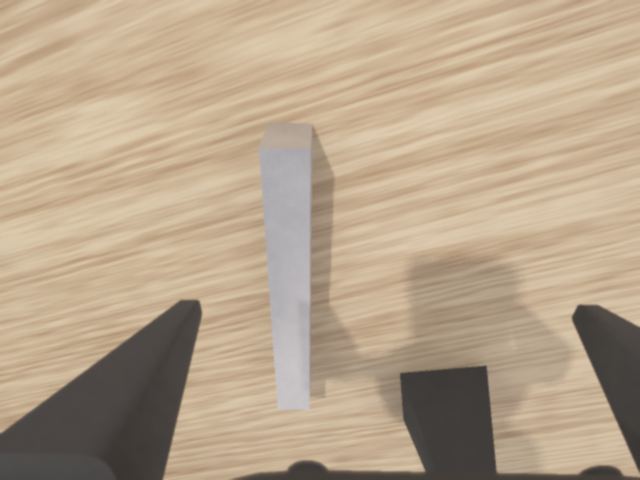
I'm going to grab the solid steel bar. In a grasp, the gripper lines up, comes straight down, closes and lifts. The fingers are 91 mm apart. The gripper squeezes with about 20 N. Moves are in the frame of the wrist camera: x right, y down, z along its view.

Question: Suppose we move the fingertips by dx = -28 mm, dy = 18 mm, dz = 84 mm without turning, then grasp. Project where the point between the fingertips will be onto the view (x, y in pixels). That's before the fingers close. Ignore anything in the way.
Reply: (292, 316)

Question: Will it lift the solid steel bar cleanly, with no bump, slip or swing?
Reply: No.
